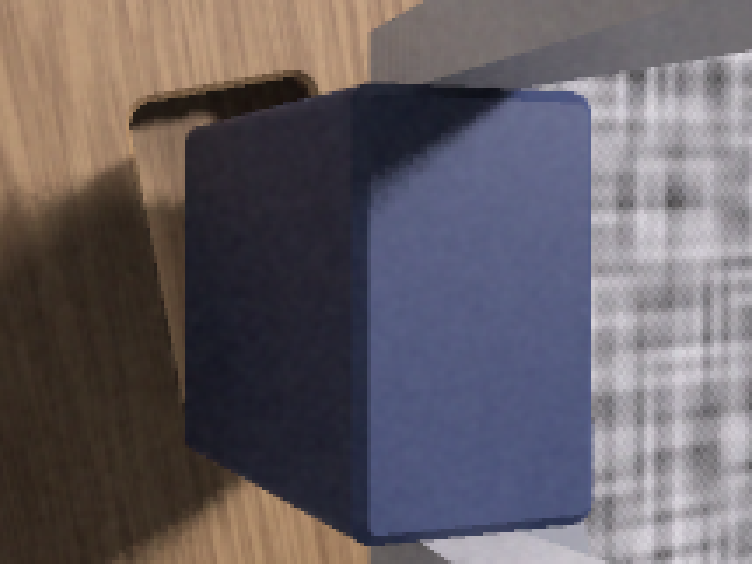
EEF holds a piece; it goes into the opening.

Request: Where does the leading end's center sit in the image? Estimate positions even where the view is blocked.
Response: [276, 287]

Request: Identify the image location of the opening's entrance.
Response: [251, 244]

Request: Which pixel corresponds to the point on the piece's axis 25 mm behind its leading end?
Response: [347, 295]

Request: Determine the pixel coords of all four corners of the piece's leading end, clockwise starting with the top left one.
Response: [192, 136], [356, 140], [356, 431], [191, 442]

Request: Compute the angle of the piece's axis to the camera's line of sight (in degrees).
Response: 19.1

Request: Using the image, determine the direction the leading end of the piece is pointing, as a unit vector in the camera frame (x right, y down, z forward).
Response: [-0.41, 0.01, 0.91]

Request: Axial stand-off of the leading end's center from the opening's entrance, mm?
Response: 10.7 mm

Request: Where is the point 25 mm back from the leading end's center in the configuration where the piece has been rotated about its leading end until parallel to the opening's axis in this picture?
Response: [368, 304]

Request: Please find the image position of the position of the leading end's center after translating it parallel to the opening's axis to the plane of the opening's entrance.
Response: [243, 281]

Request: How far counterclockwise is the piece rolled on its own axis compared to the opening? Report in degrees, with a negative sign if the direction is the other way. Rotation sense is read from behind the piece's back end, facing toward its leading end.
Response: -12.3

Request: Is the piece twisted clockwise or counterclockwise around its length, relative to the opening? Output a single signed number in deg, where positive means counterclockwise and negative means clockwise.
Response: -12.3

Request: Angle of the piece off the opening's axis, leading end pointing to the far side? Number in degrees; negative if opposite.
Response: 6.4

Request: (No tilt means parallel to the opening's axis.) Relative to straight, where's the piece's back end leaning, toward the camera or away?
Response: It's leaning toward the camera.

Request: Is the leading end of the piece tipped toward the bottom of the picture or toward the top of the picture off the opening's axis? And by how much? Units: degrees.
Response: 1.5 deg down
